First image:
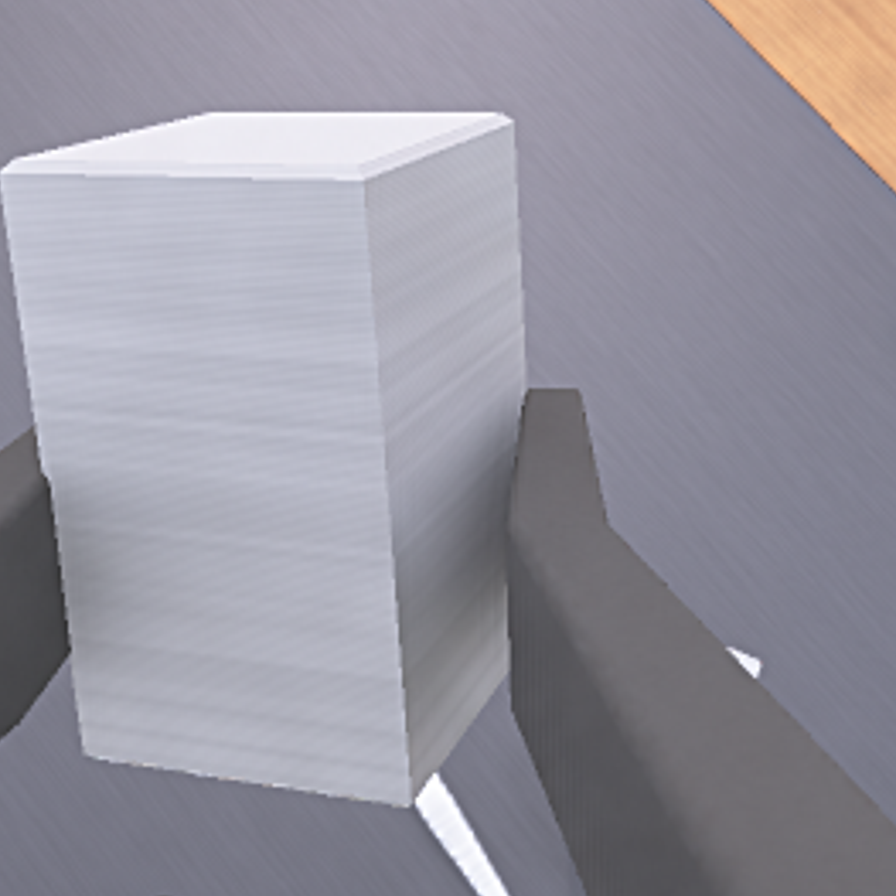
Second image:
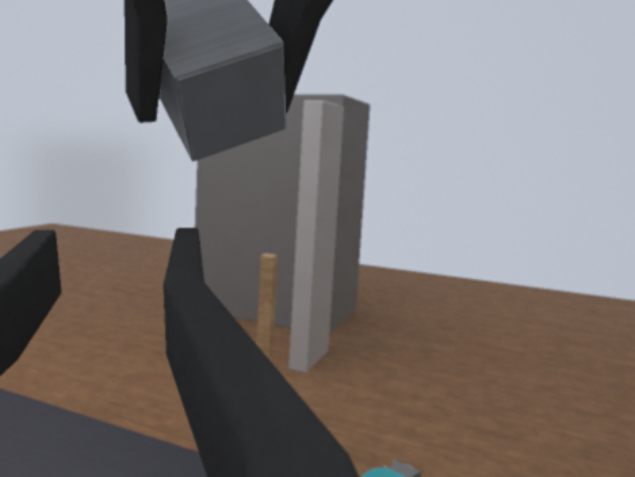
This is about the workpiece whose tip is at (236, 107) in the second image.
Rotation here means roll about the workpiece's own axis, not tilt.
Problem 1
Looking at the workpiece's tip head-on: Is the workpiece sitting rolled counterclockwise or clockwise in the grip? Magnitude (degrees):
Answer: Counterclockwise, 17°
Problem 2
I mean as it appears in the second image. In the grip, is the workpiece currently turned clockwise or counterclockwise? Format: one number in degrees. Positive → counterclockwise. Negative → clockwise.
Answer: 17
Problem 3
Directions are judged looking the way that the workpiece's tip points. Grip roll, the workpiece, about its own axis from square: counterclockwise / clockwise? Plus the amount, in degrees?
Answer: Clockwise, 17°
